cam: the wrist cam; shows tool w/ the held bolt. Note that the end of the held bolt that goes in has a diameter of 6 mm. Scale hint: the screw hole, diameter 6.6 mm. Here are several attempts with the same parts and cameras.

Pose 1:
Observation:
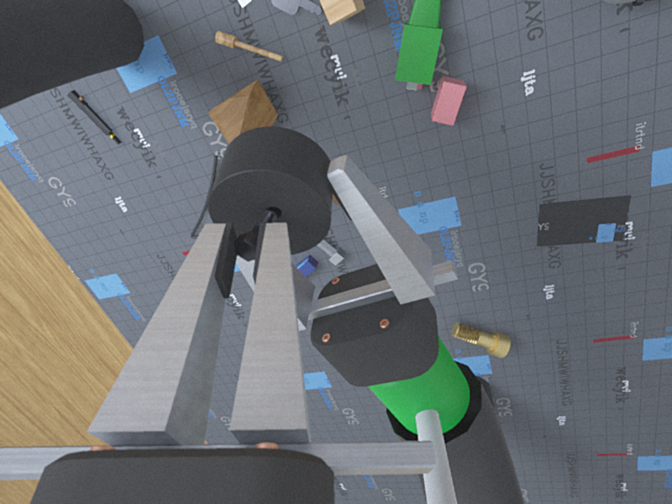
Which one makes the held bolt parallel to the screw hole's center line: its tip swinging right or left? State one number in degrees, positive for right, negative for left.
-15

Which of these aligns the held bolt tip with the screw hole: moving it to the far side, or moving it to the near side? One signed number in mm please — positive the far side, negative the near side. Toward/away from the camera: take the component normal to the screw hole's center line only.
-1.4

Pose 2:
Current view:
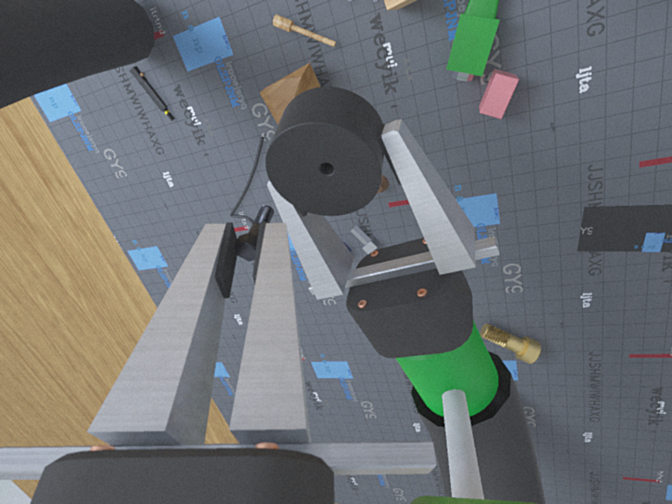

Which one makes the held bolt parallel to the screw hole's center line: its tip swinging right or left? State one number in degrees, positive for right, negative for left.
-4

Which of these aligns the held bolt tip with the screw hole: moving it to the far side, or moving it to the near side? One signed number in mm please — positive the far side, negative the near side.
-11.5

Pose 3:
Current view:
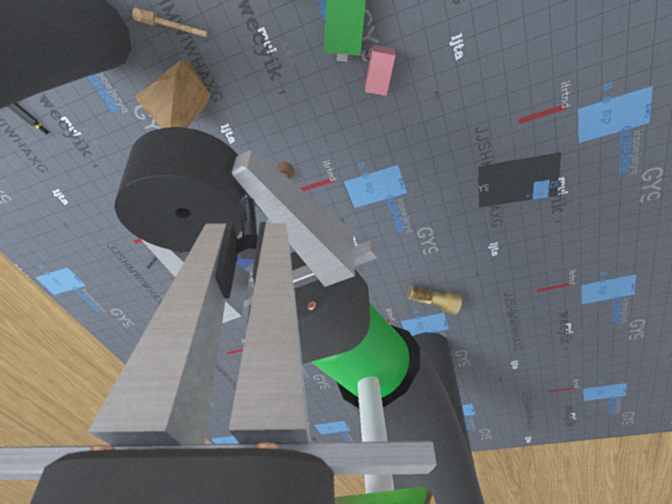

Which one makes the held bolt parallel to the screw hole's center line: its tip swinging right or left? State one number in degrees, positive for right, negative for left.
+6

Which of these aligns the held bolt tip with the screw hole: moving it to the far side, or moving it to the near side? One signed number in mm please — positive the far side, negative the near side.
+16.7
